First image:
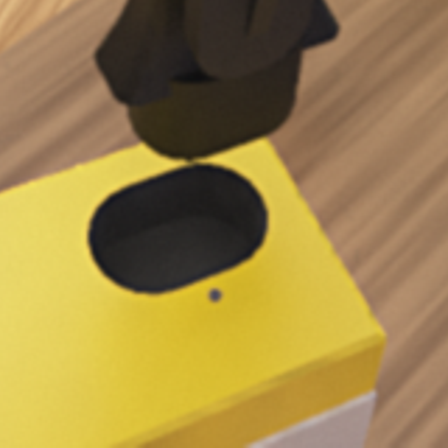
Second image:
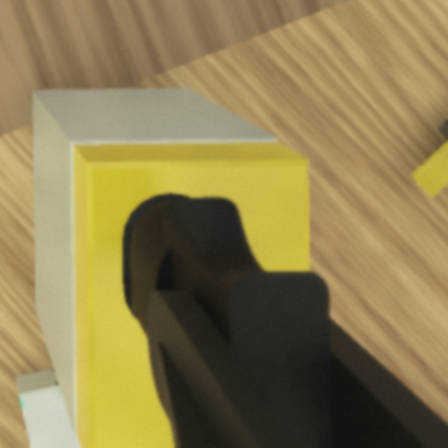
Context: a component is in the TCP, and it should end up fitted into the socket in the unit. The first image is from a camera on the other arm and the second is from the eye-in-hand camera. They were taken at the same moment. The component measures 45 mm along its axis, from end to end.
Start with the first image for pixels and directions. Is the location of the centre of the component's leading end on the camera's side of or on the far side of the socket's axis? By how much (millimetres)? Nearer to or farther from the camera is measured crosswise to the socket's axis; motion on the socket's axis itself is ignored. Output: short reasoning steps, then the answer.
The first image: tip at [211, 107], socket at [178, 226]
The second image: tip at [175, 270], socket at [171, 263]
Let g be the gap along the axis, d the offset away from the first image's camera, and s the offset to the right in the first image
s ≈ 3.1 mm
In the first image it looks 16.6 mm out along the axis: 0.55 g + 0.84 d - 0.01 s = 16.6
In the second image it looks 1.2 mm out along the axis: 0.43 g - 0.83 d - 0.36 s = 1.2
Solving: g = 19.3 mm, d = 7.2 mm
Final answer: Far side, 7.2 mm
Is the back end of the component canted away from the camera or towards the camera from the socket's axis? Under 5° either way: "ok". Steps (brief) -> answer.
If it were straight, the component would be seen about 38° from end-on
It's seen about 38° from end-on
Its back end leans 38 - 38 = 0°
Final answer: ok
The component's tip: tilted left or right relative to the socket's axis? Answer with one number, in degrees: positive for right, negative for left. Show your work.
Tip at [211, 107]
10 mm back along its center line: [216, 62]
If it were straight, that would be at [216, 62]
The difference has a component of 0.2 px left
At about 7.2 px/mm, that's 0.2 / 7.2 = 0.0 mm
Its back end leans asin(0.0 / 10) = 0° that way
Final answer: 0
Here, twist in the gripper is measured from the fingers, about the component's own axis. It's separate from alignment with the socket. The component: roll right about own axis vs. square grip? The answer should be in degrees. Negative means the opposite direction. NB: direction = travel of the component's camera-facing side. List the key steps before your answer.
Across its tip, its midline runs from [137, 133] to [283, 82]
Square in the fingers, that would run from [137, 133] to [283, 82]
So it's rolled about 0°
Final answer: 0
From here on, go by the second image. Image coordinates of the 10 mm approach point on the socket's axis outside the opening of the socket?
[186, 284]
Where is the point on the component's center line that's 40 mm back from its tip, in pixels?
[266, 389]
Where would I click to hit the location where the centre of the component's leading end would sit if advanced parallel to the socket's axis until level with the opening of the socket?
[146, 232]
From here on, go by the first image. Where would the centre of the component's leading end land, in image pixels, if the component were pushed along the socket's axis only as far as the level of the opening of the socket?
[203, 187]
